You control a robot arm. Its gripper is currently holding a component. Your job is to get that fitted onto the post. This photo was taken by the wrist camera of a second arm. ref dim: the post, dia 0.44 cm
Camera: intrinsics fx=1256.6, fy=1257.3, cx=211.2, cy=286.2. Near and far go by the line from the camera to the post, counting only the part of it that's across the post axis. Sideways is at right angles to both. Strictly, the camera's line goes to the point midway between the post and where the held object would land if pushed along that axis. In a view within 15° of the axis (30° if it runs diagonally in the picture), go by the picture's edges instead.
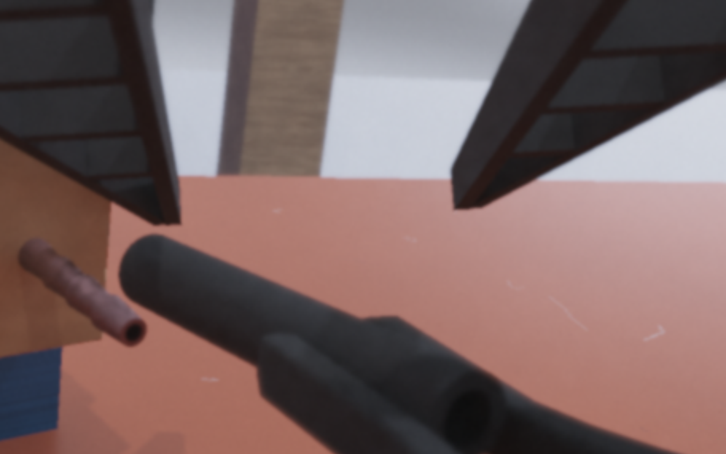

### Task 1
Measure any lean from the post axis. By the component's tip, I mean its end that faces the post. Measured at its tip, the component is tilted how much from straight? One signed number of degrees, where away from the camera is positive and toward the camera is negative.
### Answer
+5.4°
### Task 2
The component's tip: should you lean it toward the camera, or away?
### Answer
toward
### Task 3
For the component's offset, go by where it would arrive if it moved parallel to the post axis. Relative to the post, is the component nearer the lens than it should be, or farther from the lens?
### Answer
Nearer
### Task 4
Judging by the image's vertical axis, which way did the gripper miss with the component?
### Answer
Up
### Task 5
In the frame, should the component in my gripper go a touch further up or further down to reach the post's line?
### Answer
down
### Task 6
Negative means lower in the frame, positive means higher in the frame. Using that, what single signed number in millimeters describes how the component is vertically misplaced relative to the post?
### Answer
+6.4 mm
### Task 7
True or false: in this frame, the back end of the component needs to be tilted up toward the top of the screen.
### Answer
False
